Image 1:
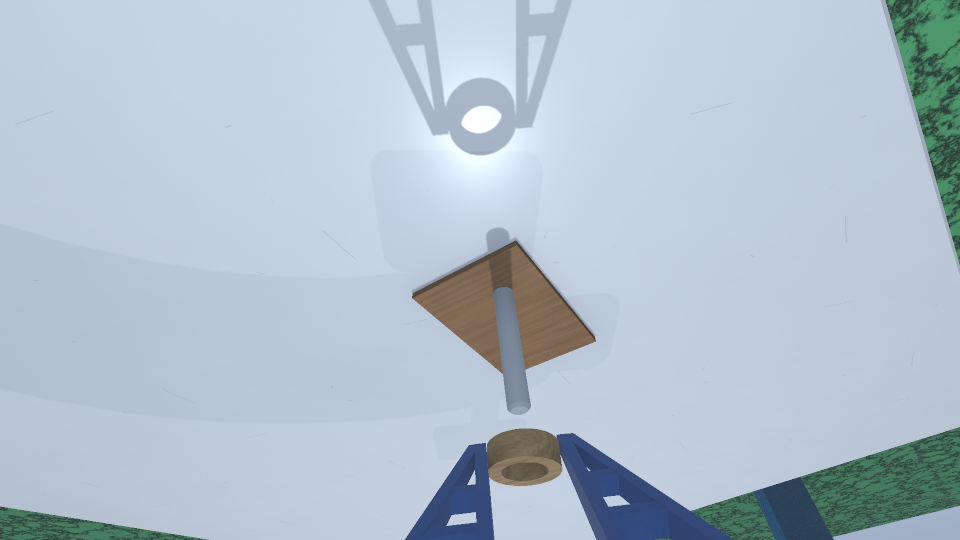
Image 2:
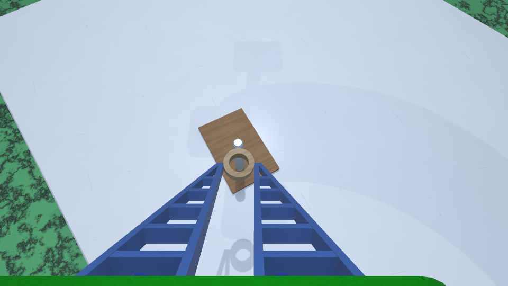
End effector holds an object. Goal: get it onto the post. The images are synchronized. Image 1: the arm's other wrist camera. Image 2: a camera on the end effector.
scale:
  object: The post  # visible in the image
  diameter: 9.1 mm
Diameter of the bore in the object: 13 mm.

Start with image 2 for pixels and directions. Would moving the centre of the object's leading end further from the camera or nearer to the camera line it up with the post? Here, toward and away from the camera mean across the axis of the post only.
further

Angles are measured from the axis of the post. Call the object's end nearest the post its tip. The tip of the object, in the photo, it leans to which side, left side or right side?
left
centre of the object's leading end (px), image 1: (522, 444)
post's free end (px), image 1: (519, 410)
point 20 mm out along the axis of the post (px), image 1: (526, 464)
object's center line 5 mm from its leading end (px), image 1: (524, 461)
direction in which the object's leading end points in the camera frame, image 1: [-0.02, -0.71, 0.70]
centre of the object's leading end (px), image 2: (238, 166)
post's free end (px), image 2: (237, 142)
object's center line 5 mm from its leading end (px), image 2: (238, 163)
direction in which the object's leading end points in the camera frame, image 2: [-0.07, 0.43, 0.90]
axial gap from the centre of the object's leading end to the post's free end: 27 mm
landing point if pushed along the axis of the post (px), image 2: (239, 178)
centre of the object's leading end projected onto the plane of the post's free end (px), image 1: (511, 365)
